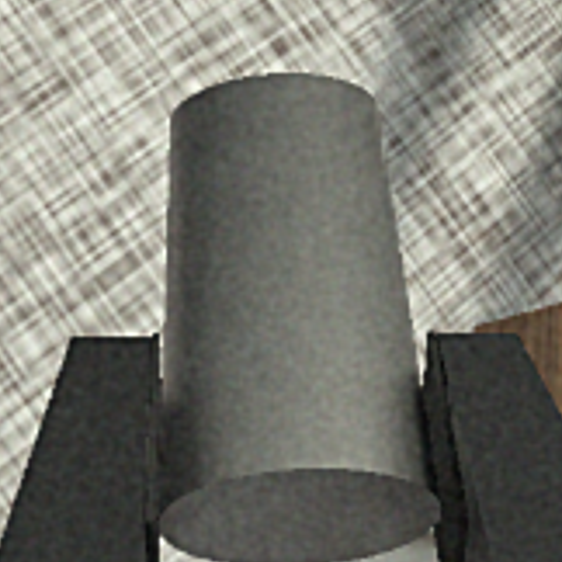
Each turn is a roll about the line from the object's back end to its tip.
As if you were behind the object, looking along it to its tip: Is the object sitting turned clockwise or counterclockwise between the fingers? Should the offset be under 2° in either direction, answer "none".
Counterclockwise
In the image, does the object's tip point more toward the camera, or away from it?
Away
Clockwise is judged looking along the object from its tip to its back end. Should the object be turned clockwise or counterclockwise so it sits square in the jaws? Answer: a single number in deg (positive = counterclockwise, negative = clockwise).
5
